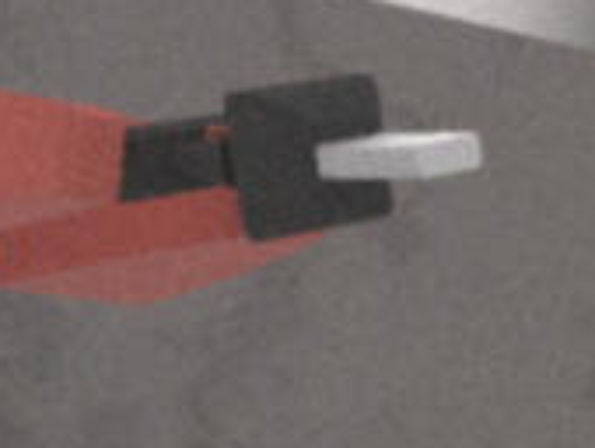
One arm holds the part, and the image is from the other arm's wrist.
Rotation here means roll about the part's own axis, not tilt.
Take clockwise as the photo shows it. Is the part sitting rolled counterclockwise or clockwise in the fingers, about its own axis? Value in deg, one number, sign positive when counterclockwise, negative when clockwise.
+17.2
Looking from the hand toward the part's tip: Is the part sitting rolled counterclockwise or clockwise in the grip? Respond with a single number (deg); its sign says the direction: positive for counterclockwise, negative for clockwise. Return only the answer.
-17.2
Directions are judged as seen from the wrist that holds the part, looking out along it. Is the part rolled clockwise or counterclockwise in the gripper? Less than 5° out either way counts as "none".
Clockwise
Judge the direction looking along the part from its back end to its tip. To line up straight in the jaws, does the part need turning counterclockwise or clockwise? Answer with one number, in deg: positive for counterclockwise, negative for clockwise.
+17.2
